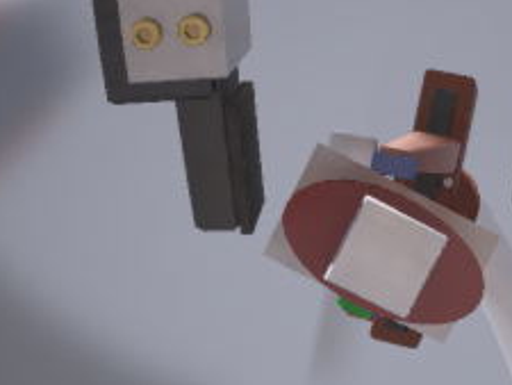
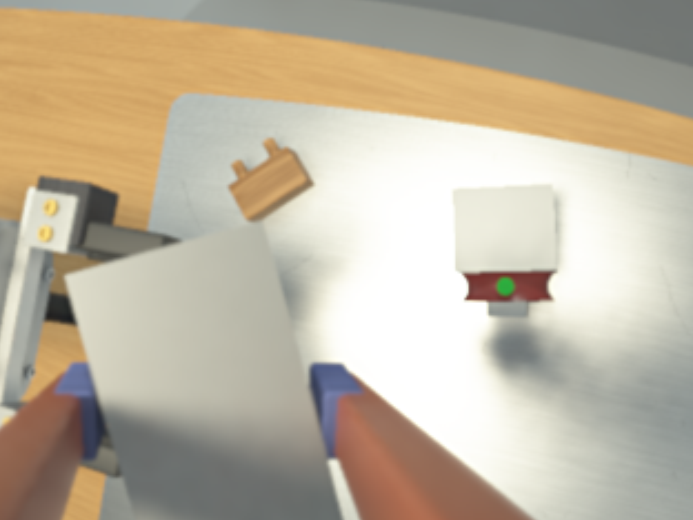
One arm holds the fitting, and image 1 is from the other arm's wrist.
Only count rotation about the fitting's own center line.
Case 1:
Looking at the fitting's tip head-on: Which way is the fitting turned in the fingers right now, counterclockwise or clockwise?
clockwise

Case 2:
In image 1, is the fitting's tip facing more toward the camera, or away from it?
toward

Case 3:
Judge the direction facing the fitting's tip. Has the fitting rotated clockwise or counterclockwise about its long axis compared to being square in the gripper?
clockwise
